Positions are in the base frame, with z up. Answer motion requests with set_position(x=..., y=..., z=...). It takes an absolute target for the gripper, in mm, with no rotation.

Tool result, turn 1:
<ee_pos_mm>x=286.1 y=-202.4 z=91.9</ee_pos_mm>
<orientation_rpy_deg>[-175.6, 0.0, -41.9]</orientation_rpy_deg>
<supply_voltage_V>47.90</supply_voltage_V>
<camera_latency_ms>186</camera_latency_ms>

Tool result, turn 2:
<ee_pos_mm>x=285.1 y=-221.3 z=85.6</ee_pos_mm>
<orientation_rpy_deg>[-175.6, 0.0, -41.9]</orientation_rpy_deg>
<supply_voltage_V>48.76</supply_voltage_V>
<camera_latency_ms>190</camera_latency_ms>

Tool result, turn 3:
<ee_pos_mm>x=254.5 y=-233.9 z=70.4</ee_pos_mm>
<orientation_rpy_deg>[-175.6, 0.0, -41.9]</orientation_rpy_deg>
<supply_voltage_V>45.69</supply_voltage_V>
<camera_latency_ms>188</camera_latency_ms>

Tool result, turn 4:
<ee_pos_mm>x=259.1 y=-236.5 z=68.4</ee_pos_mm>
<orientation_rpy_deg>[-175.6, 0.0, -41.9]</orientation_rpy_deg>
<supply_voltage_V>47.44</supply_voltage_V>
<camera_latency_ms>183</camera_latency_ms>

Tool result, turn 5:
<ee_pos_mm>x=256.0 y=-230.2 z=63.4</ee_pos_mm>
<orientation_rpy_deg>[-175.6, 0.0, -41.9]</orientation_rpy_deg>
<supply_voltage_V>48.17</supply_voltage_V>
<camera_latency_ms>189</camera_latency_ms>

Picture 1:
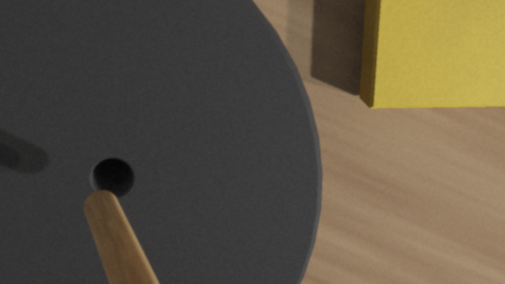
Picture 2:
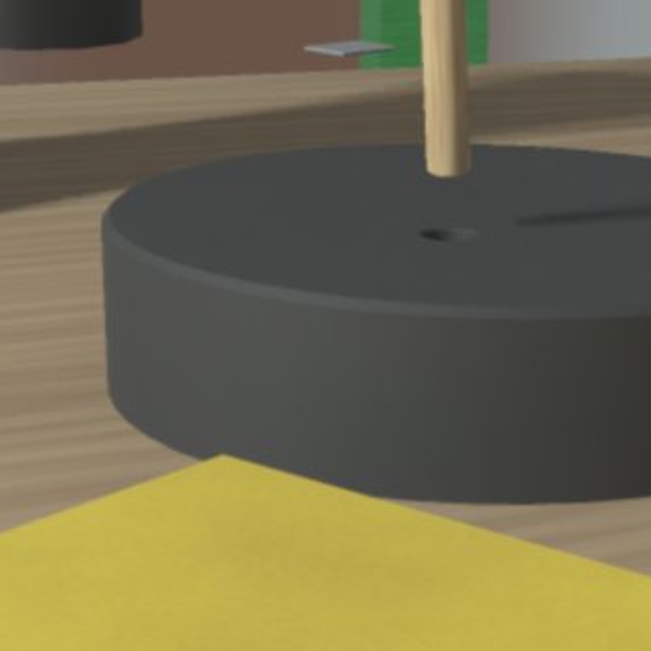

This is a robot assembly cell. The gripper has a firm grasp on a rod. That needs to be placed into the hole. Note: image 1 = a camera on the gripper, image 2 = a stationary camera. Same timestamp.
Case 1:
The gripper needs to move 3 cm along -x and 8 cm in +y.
set_position(x=226.0, y=-150.2, z=63.4)

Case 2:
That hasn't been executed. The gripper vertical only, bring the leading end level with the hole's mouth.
set_position(x=256.0, y=-230.2, z=54.6)
